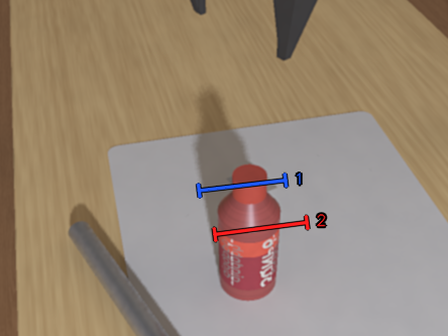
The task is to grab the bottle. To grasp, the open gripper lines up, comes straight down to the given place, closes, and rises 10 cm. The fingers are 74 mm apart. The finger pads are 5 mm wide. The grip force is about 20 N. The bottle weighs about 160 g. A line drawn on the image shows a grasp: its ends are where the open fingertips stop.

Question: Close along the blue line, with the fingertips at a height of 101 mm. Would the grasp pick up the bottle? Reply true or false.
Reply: false
